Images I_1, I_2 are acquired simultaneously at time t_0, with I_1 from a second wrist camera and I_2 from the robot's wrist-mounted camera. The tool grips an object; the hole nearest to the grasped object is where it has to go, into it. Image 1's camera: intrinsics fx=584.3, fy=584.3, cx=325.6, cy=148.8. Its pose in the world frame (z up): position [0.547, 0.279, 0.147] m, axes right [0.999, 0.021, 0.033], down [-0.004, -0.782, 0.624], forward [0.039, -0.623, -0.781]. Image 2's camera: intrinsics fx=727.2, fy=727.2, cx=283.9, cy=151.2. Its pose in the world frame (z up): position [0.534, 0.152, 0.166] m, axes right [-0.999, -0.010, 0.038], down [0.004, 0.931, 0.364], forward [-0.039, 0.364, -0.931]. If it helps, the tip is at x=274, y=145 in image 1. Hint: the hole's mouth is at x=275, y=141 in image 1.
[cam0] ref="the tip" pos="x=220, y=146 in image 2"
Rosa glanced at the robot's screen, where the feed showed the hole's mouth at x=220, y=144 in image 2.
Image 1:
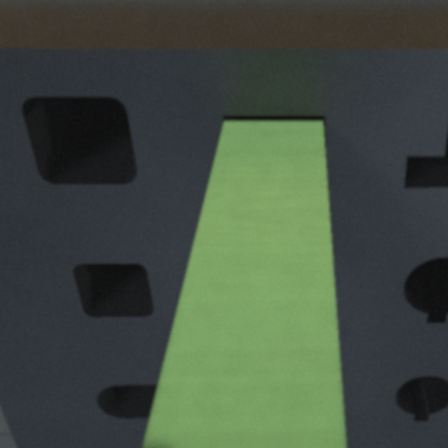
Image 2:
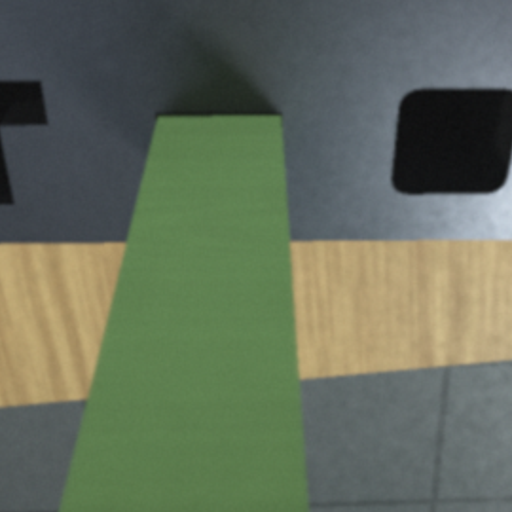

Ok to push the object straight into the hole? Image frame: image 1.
Yes. It's lined up and straight, so slide it straight in.
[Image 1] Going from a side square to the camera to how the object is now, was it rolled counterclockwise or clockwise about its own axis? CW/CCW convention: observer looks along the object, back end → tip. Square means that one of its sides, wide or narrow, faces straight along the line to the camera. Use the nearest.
counterclockwise
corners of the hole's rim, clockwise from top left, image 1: x=223, y=115, x=325, y=115, x=324, y=166, x=227, y=166
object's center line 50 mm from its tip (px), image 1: x=261, y=312
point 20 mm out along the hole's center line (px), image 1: x=271, y=192
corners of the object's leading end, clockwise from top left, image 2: x=158, y=116, x=281, y=116, x=280, y=174, x=162, y=175
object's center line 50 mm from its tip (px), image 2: x=204, y=353
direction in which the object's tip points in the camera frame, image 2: [-0.04, -0.50, 0.87]
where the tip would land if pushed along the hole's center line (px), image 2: x=221, y=143
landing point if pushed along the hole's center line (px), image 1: x=274, y=143
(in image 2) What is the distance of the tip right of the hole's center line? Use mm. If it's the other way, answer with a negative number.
0.1
